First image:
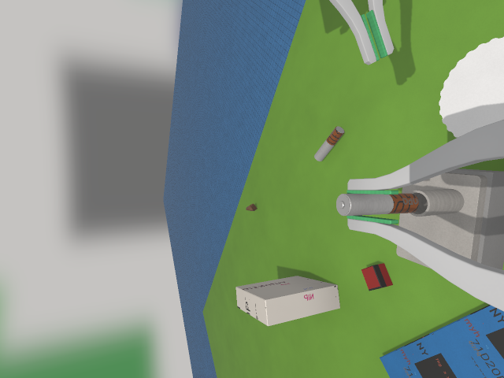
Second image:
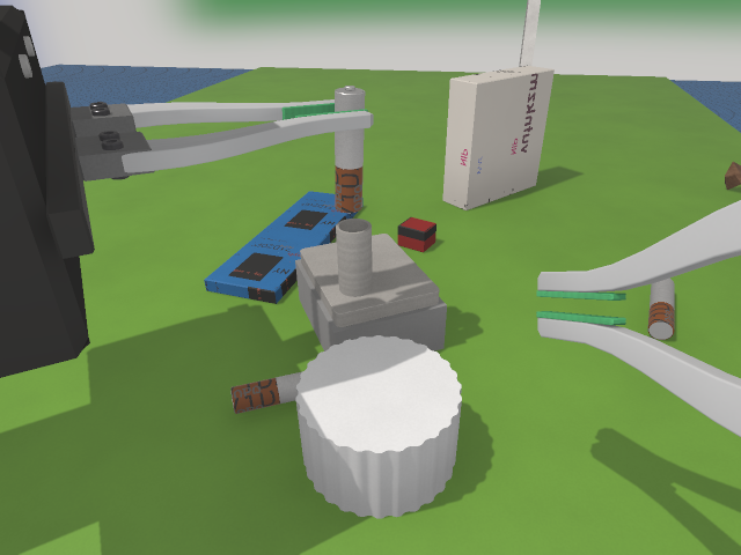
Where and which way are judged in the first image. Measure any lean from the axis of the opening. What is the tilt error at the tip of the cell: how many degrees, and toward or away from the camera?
2° toward the camera
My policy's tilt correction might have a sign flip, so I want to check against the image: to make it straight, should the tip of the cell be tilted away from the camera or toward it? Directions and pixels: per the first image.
The tip should be tilted away from the camera.
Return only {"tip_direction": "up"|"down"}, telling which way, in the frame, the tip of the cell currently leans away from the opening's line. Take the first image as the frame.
{"tip_direction": "down"}
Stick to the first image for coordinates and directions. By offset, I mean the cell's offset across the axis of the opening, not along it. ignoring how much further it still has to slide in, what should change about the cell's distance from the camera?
make it farther
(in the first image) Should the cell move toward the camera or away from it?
away
